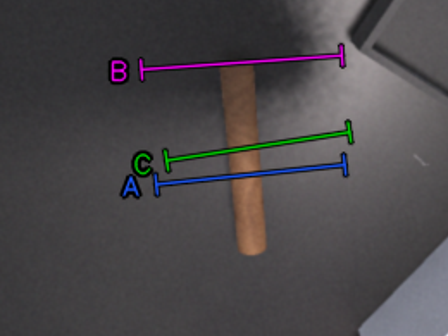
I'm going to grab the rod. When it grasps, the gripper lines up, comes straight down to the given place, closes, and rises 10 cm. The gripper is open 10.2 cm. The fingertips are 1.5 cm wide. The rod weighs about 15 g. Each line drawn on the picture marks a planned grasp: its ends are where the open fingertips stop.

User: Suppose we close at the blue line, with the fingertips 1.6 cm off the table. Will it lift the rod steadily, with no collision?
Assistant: No.
